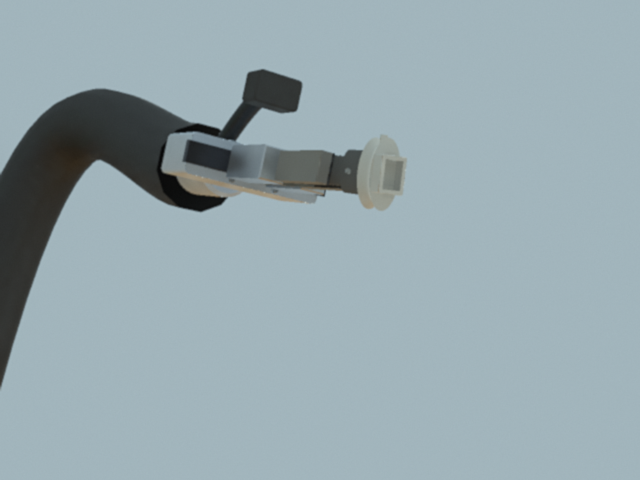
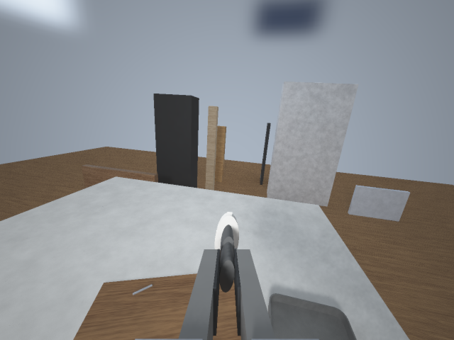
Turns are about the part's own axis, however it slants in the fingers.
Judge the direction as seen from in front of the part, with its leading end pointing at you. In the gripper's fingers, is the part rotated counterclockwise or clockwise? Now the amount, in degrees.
counterclockwise, 7.0°
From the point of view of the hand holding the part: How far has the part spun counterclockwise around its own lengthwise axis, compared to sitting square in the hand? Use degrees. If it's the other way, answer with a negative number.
-7.0
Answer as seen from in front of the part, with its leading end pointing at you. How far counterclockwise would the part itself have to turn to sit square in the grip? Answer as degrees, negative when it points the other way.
-7.0
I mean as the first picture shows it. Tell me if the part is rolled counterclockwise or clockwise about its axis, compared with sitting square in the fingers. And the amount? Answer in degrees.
counterclockwise, 7.0°
